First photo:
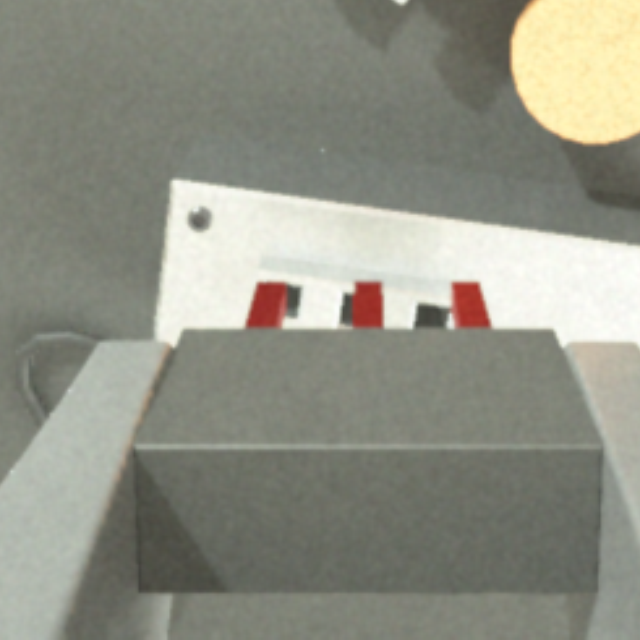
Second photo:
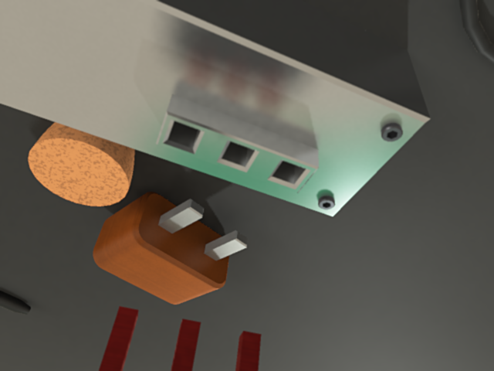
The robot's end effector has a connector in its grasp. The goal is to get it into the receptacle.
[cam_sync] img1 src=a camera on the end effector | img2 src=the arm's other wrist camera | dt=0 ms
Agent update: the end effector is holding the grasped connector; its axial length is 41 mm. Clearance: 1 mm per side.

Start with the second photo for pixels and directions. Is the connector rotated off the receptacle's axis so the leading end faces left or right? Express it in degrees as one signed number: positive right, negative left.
1

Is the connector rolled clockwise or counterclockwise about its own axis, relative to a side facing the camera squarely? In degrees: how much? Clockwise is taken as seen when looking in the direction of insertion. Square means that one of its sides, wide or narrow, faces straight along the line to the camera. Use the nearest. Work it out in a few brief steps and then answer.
Across its leading end, its midline runs from [119, 309] to [258, 337]
Square to the camera, that would run from [119, 311] to [259, 335]
So it's rolled about 4° clockwise
Answer: Clockwise, 4 degrees

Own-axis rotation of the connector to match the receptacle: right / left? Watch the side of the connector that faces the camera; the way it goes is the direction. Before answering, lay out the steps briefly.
Across its leading end, its midline runs from [119, 309] to [258, 337]
Matched to the receptacle, that would run from [120, 305] to [255, 340]
So it's rolled about 8° left
Answer: Right

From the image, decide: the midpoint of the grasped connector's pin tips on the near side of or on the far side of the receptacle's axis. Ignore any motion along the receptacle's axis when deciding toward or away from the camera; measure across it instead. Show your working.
The second photo: leading end at [190, 323], receptacle at [237, 156]
The first photo: leading end at [368, 294], receptacle at [356, 313]
Let g be the gap along the axis, d the offset away from the second photo's camera, and s the offset to the right in the second photo
s ≈ -3.8 mm
In the second photo it looks 33.3 mm out along the axis: 0.7 g + 0.71 d + 0.02 s = 33.3
In the first photo it looks -2.3 mm out along the axis: 0.46 g - 0.88 d + 0.12 s = -2.3
Solving: g = 29.8 mm, d = 17.7 mm
Answer: Far side

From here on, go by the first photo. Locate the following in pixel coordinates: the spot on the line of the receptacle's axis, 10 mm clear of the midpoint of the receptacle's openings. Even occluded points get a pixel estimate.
[355, 345]

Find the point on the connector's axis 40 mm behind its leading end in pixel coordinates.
[368, 510]

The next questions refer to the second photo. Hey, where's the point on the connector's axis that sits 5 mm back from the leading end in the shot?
[185, 349]

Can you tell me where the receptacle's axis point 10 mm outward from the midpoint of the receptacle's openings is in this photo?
[232, 192]

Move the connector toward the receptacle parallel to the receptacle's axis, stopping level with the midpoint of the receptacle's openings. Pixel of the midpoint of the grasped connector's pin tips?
[212, 204]

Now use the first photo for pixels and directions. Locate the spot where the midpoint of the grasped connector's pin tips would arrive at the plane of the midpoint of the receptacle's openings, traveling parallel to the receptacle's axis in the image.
[370, 206]

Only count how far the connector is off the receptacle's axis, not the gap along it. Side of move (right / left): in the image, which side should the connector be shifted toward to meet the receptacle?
Left

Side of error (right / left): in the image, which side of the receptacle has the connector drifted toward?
Right
